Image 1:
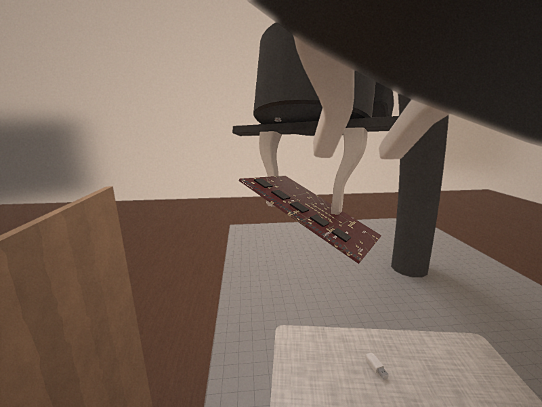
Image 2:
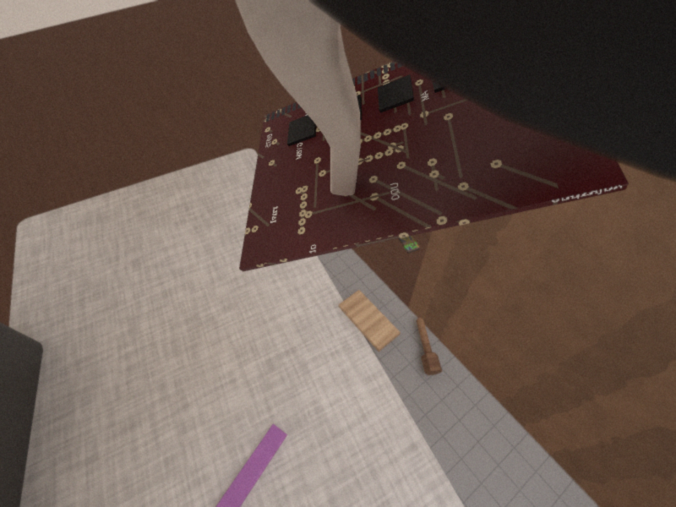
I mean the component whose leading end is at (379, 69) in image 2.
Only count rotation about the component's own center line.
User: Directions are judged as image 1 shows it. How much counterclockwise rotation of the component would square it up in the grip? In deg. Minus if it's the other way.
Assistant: 26

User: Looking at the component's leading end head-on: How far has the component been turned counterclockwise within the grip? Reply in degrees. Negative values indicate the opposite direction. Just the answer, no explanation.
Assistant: -26
